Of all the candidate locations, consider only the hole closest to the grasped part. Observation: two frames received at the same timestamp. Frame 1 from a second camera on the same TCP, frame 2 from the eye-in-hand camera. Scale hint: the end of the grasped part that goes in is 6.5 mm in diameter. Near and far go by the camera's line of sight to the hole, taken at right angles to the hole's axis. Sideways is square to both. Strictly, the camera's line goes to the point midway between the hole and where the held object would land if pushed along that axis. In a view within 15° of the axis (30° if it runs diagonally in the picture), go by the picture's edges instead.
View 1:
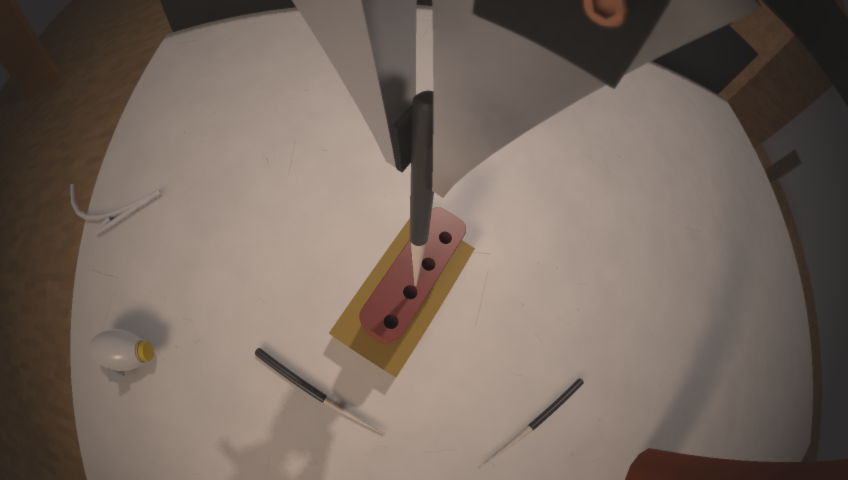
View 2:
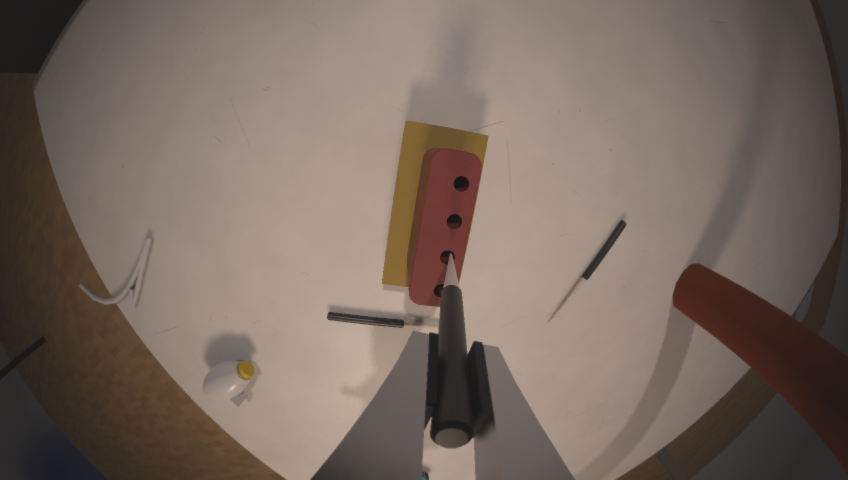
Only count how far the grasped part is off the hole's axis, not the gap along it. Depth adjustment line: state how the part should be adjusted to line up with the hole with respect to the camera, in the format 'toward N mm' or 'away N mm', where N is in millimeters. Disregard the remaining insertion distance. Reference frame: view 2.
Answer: away 3.0 mm
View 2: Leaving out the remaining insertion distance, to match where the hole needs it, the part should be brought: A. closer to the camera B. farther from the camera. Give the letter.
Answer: B
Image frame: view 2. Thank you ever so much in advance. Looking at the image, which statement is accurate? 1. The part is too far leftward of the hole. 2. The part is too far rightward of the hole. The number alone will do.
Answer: 2
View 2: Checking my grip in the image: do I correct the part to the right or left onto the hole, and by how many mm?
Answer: Left, 2.2 mm
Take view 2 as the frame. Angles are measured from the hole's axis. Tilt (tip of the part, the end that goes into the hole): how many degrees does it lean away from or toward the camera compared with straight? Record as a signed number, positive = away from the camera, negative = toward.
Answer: 8°
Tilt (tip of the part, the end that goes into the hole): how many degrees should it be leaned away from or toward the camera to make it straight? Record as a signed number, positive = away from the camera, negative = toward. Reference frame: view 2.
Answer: -8°
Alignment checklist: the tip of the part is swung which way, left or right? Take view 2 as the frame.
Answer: right
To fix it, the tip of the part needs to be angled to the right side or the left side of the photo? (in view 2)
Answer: It needs to be angled to the left side.
